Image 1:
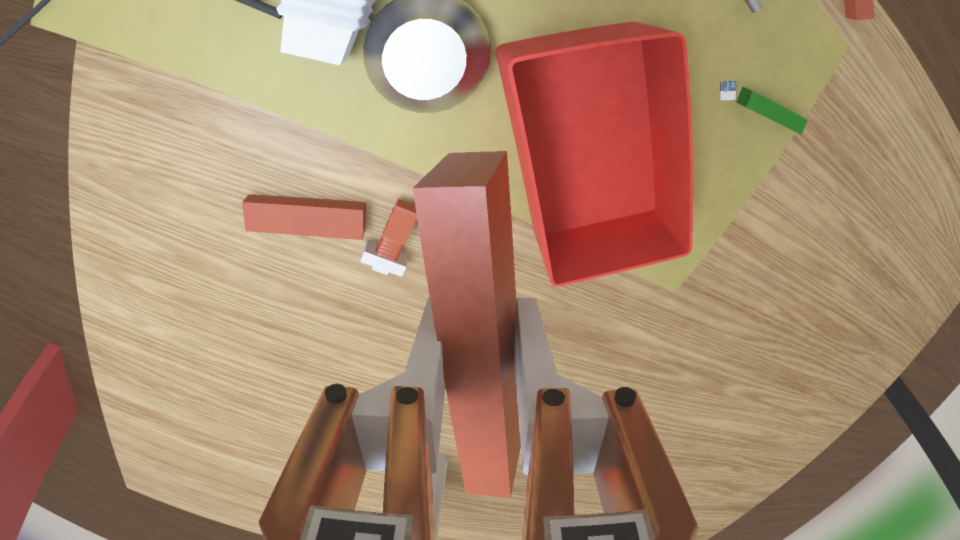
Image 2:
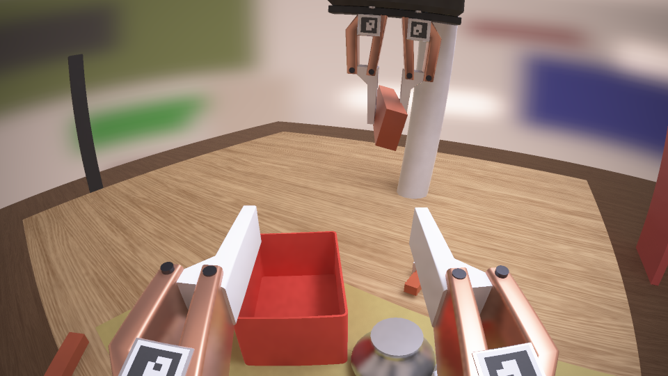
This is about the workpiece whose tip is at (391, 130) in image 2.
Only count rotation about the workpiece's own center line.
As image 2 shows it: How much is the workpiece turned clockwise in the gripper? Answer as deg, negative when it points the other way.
11
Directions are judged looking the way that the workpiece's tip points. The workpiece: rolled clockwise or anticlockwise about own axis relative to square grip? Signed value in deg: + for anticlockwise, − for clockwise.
11
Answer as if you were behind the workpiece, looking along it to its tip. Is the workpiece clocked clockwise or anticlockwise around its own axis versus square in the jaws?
anticlockwise
